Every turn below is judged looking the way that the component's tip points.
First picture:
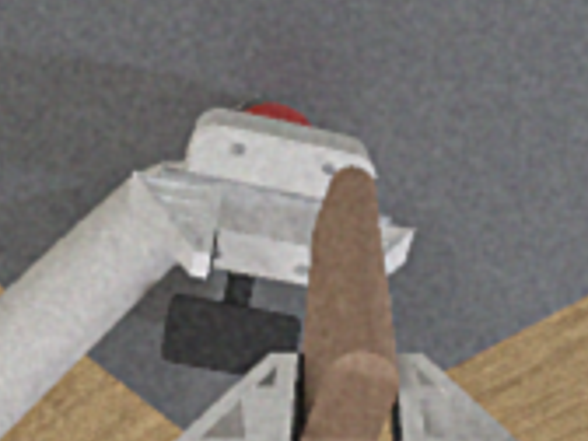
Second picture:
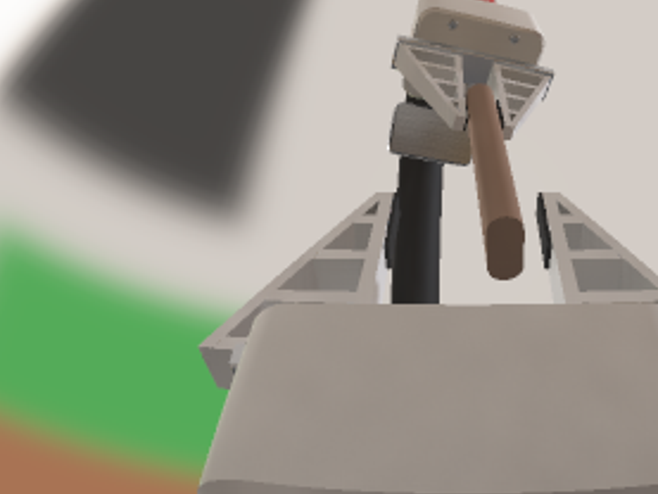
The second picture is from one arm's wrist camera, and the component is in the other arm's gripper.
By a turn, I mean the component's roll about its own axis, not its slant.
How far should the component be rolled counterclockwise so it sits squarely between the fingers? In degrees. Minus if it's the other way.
+18
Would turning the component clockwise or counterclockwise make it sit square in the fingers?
counterclockwise
